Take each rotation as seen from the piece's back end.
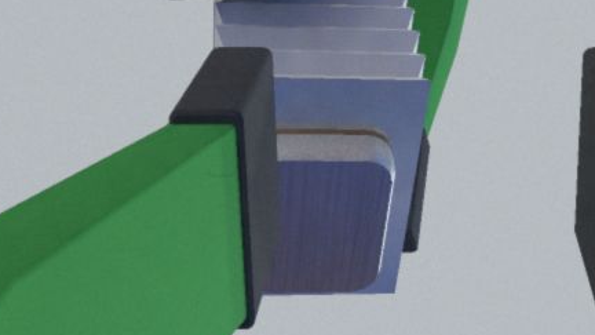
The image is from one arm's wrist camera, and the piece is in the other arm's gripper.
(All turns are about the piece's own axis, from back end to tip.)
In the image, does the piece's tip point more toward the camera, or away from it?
Toward
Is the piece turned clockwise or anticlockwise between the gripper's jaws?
Anticlockwise
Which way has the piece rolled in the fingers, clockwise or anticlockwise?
Anticlockwise
